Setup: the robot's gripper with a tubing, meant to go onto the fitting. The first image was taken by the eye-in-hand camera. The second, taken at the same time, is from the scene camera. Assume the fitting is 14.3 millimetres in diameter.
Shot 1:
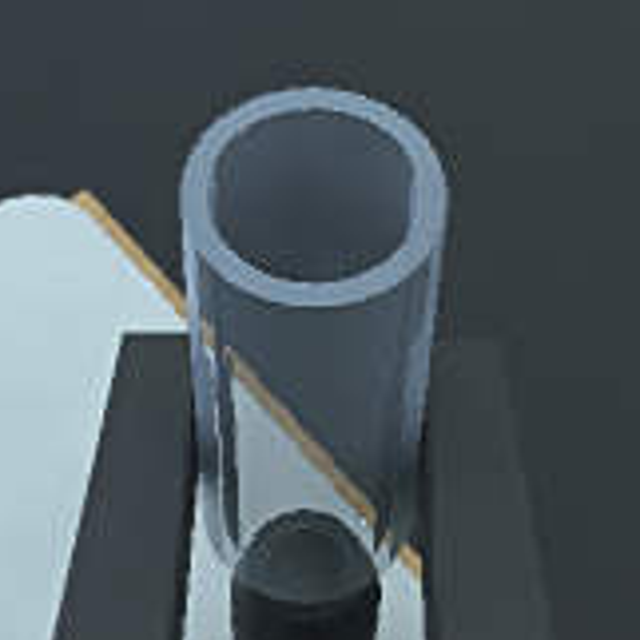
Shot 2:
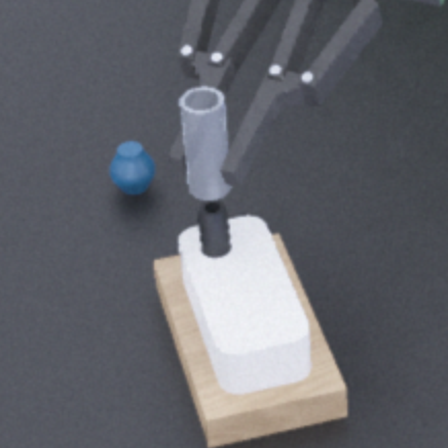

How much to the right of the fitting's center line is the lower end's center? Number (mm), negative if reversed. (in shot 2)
0
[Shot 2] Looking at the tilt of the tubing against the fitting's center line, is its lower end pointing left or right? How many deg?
0°
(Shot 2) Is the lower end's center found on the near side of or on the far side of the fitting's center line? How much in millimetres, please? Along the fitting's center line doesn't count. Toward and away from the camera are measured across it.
0 mm
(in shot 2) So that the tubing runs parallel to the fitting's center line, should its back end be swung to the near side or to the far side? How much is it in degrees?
0°
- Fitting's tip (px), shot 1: (306, 565)
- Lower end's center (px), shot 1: (307, 505)
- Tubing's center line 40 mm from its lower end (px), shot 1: (312, 249)
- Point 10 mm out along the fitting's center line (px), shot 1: (307, 516)
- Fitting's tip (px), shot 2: (212, 207)
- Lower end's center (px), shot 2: (210, 187)
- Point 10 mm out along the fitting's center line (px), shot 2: (210, 190)
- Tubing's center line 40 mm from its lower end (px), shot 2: (203, 113)
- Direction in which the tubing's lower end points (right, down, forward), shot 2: [0.09, 0.79, 0.61]
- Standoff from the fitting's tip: 12 mm
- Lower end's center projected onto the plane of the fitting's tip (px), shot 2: (212, 208)
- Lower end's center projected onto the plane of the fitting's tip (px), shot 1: (305, 563)
